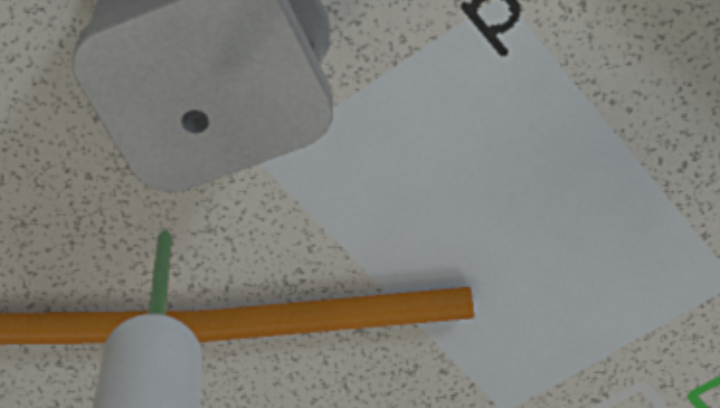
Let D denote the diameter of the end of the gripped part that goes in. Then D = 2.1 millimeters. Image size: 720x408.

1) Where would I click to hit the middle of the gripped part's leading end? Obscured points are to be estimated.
x=165, y=229
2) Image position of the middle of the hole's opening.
x=195, y=121
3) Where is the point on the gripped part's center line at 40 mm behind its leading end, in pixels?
x=149, y=380
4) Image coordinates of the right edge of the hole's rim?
x=209, y=123
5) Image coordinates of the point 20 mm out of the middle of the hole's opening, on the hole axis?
x=184, y=198
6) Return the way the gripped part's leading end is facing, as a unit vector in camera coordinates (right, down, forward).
[-0.07, -0.20, 0.98]
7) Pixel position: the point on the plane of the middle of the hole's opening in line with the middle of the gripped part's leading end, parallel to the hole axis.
x=183, y=118
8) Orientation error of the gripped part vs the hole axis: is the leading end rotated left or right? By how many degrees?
left, 1°
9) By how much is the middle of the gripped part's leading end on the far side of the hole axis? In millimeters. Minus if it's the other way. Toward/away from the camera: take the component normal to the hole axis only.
-0.3
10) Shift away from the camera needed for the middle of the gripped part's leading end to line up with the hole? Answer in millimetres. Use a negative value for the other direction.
0.3
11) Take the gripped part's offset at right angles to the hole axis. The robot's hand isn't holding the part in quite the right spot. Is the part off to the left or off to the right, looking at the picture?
It's off to the left.
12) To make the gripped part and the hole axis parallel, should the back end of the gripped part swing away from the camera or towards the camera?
away
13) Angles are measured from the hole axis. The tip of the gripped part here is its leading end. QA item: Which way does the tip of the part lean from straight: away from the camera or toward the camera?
The tip leans 15° away from the camera.
